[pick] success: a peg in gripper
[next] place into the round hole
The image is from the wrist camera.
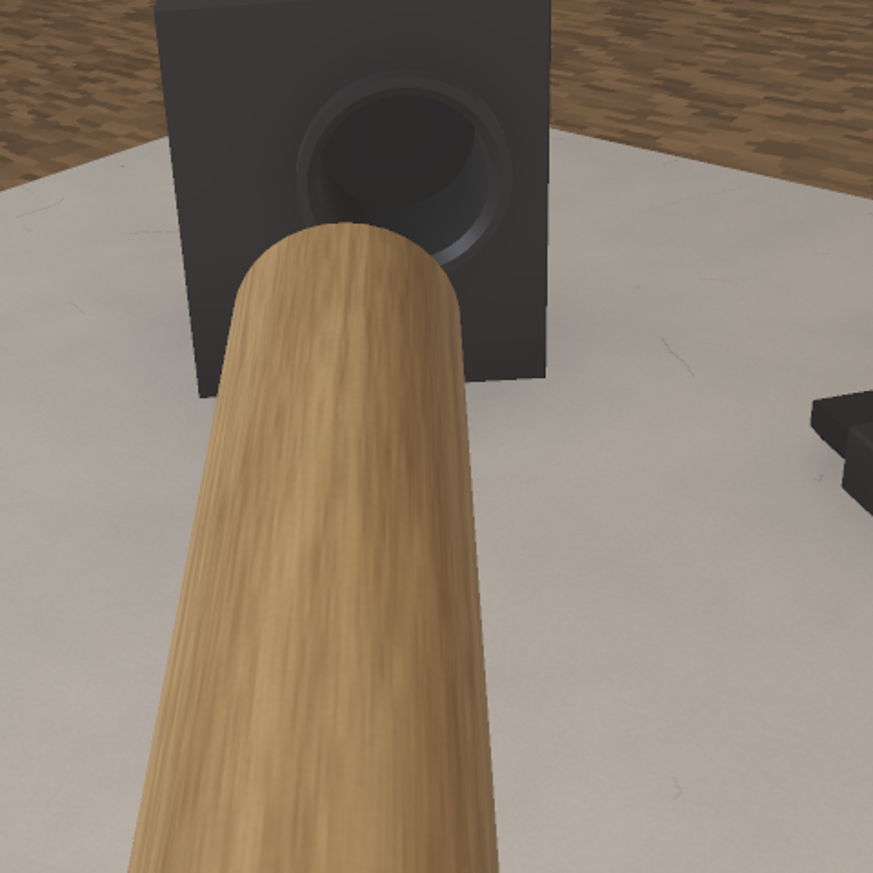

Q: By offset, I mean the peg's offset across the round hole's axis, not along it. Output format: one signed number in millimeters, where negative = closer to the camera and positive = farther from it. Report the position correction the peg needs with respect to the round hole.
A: 13.9

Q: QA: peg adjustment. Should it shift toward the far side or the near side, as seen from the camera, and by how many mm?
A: Far side, 13.9 mm

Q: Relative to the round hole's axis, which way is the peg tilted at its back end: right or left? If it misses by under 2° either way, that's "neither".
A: Left

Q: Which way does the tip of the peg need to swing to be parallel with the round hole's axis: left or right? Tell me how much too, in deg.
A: 4° left

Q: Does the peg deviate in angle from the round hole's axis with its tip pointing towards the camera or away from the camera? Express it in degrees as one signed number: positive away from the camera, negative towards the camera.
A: -5

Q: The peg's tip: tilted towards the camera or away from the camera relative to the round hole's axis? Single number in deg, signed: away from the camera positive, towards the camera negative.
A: -5

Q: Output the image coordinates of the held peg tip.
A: (346, 325)

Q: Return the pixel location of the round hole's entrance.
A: (404, 183)

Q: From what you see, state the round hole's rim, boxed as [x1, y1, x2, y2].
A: [317, 98, 490, 264]

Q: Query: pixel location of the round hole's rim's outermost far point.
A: (412, 263)

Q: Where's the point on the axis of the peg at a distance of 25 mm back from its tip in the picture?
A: (340, 431)

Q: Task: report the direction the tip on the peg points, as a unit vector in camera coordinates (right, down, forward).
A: [0.07, -0.56, 0.82]

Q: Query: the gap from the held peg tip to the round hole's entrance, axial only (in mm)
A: 90.2

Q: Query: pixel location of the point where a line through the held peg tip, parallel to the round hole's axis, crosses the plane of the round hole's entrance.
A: (335, 122)

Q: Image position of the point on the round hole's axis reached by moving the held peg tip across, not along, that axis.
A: (441, 405)

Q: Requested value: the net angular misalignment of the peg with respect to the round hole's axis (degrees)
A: 6
